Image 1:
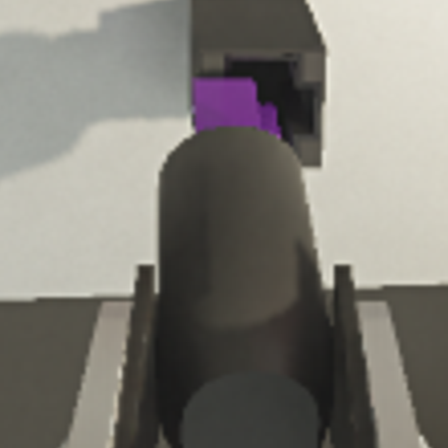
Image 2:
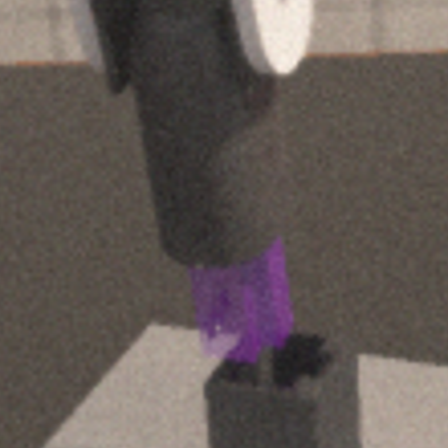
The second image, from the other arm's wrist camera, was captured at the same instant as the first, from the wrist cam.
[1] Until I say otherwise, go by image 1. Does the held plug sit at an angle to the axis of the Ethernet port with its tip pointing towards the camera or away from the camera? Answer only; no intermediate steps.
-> Towards

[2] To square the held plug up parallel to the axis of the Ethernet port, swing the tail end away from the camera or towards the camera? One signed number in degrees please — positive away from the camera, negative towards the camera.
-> -5

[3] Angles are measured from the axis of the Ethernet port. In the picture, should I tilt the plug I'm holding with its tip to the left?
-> Yes

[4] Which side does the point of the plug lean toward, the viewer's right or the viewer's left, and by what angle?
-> The viewer's right, 3°

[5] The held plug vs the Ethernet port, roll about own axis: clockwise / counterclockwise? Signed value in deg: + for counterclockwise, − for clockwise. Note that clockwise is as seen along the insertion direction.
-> 2
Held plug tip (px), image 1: (224, 124)
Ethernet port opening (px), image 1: (262, 111)
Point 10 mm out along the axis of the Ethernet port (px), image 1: (272, 152)
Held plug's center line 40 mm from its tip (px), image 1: (245, 385)
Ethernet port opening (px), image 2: (280, 358)
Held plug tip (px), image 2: (245, 333)
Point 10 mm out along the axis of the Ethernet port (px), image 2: (276, 286)
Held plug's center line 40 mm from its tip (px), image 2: (198, 39)
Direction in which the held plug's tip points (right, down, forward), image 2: [0.16, 0.82, 0.55]
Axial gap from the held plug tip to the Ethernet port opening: 3 mm
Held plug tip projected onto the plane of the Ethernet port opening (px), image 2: (246, 354)
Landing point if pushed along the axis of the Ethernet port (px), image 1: (222, 113)

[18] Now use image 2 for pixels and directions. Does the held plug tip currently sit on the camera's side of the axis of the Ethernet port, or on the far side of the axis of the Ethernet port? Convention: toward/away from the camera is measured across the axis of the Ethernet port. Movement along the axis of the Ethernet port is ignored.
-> Far side

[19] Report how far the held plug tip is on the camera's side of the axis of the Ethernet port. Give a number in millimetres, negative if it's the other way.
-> -2

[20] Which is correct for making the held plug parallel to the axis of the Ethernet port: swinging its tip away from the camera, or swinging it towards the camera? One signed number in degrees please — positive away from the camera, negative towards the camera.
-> -4

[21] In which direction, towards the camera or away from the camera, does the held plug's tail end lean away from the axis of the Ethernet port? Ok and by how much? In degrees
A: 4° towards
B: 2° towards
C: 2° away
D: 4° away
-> A
